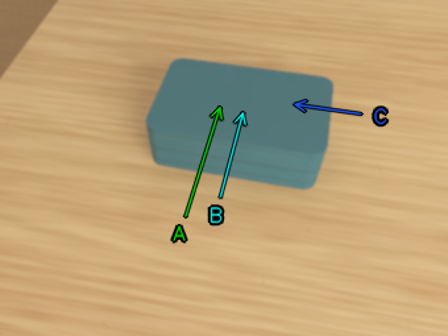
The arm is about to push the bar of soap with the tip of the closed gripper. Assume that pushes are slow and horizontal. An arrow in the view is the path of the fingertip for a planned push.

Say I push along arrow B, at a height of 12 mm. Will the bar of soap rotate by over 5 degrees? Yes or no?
No
